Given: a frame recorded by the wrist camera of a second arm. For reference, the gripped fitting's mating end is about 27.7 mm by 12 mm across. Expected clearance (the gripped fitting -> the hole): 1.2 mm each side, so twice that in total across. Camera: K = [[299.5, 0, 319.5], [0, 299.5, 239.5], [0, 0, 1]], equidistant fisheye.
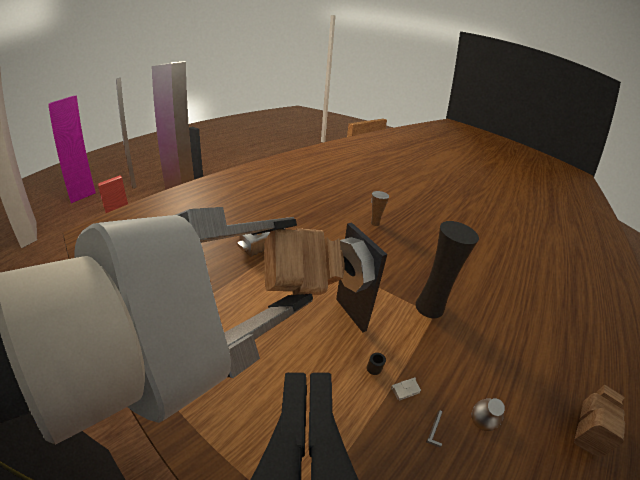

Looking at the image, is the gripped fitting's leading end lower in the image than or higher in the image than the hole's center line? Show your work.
Tip at (341,263), hole at (346,265)
Gap along the axis ≈ 3.8 mm
Pushed straight in, it lands at (344,262)
Its miss has a component of 3.6 px toward the top of the picture
Scale that way ≈ 1.05 px/mm
Offset = 3.6 / 1.05 = 3.4 mm
So: higher

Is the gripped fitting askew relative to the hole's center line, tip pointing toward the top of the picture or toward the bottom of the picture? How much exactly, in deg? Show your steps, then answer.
Tip at (341,263)
50 mm back along its center line: (290,261)
If it were straight, that would be at (293,277)
The difference has a component of 16.0 px toward the top of the picture
At about 1.14 px/mm, that's 16.0 / 1.14 = 14.0 mm
Its back end leans asin(14.0 / 50) = 16° that way, so its tip points toward the bottom of the picture
So: 16 deg down

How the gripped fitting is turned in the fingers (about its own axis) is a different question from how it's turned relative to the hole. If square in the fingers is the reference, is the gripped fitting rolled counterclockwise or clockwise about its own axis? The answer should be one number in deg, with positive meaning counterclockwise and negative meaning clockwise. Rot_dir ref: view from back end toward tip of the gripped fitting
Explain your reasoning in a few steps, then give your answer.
Across its tip, its midline runs from (340,250) to (342,276)
Square in the fingers, that would run from (341,249) to (340,276)
So it's rolled about 16° counterclockwise
So: 16

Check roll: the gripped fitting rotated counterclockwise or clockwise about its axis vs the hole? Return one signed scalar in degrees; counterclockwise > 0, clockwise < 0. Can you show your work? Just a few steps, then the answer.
Across its tip, its midline runs from (340,250) to (342,276)
Matched to the hole, that would run from (336,255) to (346,271)
So it's rolled about 39° clockwise
So: -39

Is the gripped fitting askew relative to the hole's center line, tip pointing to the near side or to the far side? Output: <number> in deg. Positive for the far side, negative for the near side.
0

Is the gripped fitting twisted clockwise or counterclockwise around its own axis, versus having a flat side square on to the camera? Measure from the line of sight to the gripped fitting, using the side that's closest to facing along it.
counterclockwise

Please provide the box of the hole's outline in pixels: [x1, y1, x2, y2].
[338, 254, 355, 276]

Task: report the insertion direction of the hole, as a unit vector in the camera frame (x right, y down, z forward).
[0.88, -0.22, 0.43]

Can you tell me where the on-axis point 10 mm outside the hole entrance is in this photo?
(337,268)

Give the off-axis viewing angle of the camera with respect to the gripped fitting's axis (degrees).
63
